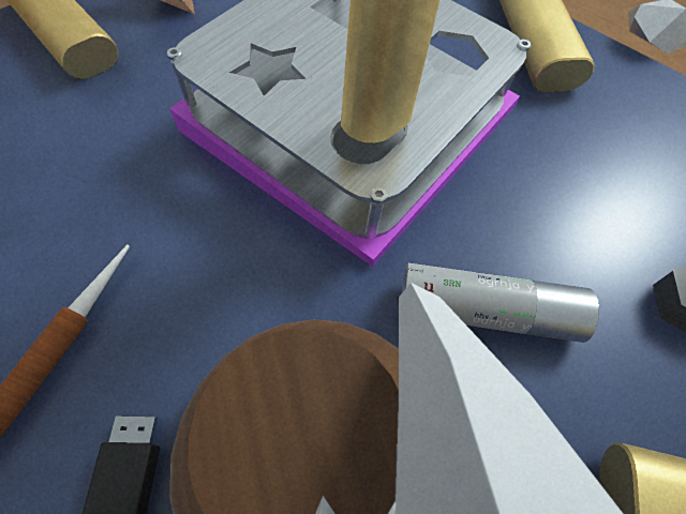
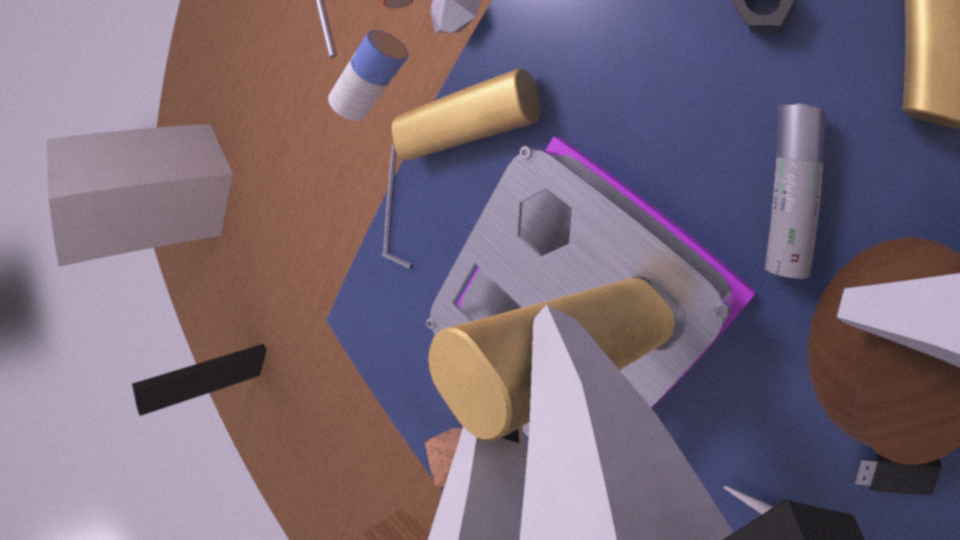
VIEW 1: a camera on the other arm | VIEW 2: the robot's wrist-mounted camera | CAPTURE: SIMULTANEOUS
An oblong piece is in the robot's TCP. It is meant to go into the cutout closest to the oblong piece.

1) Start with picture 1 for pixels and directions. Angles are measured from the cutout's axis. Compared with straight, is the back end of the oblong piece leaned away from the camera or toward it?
Away from the camera
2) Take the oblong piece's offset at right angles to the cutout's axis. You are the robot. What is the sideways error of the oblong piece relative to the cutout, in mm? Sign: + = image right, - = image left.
+2 mm
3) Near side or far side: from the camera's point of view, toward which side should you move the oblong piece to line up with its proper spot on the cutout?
Near side
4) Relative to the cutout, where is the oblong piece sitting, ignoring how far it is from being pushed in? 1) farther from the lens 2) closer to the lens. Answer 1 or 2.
1
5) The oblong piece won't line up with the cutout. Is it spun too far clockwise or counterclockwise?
It's spun 4° too far clockwise.
